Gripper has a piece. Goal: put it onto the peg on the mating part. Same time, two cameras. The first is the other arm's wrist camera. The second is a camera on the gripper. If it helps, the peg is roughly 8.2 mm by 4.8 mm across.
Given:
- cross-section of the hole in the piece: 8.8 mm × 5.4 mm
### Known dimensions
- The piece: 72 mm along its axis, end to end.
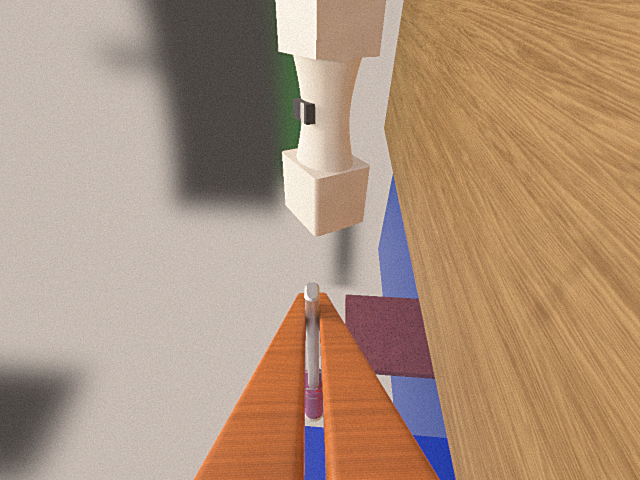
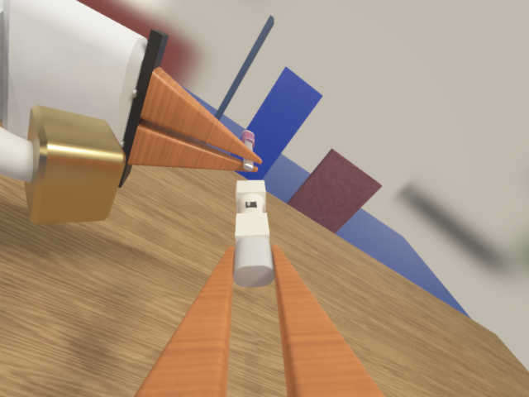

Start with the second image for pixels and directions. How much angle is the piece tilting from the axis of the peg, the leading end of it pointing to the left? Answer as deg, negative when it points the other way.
0
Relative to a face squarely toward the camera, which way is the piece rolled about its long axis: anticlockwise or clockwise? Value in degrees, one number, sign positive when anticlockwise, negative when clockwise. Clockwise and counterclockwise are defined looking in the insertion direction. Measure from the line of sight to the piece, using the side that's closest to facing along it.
-1
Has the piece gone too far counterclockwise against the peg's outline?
Yes
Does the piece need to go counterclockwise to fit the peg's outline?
No
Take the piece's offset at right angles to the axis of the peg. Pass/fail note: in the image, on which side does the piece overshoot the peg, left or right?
Right
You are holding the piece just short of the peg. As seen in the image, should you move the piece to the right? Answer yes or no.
No
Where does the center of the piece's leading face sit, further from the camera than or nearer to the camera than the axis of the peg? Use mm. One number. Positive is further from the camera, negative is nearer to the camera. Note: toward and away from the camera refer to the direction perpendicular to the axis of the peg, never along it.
4.4
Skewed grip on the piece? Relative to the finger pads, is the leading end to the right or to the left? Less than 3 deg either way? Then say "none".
none
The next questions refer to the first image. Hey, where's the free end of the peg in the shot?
(312, 290)
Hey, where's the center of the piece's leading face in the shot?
(322, 213)
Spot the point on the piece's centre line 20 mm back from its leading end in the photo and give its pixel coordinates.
(324, 138)
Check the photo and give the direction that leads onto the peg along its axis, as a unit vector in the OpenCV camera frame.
[-0.01, 0.79, 0.62]
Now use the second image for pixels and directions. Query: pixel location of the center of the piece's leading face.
(250, 190)
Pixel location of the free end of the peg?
(248, 167)
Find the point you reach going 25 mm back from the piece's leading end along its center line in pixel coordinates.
(251, 211)
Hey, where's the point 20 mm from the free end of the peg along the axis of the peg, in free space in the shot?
(248, 179)
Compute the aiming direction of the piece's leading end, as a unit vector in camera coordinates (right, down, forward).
[-0.07, -0.52, 0.85]
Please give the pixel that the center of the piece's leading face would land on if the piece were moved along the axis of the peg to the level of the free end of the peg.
(250, 173)
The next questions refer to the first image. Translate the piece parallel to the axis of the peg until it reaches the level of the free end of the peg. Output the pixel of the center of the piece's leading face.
(321, 282)
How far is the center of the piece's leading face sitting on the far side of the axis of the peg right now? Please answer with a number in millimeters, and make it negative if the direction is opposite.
3.3
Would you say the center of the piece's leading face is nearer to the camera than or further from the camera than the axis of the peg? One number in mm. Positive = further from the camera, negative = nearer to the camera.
3.3
